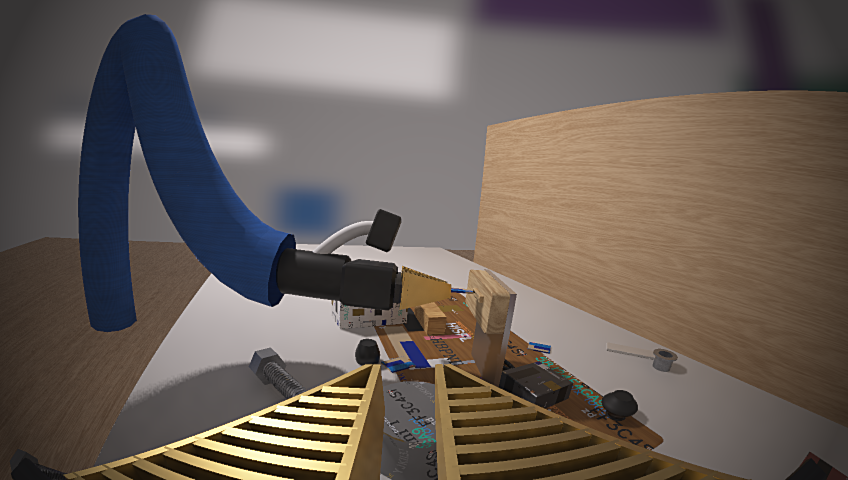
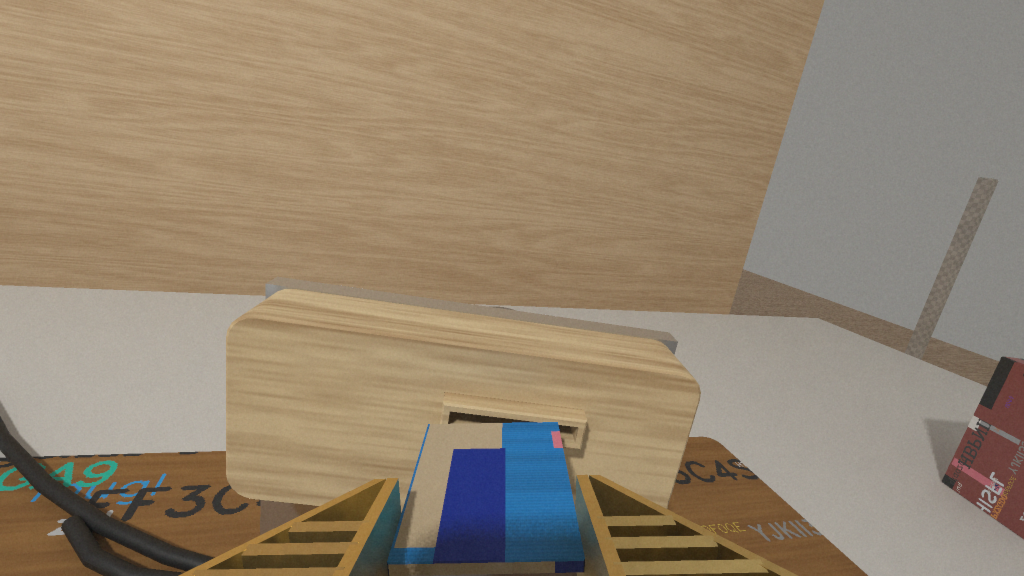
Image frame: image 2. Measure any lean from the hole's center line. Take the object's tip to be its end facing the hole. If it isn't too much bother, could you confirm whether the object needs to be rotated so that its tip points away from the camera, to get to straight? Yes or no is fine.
No
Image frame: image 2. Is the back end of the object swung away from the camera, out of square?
No
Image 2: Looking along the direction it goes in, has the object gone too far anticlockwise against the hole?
Yes
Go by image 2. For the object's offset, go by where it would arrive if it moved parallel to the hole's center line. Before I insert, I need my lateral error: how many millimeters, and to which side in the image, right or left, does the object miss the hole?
3.9 mm, left
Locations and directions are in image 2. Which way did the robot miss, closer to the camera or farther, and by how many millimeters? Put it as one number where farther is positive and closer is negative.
-2.9 mm
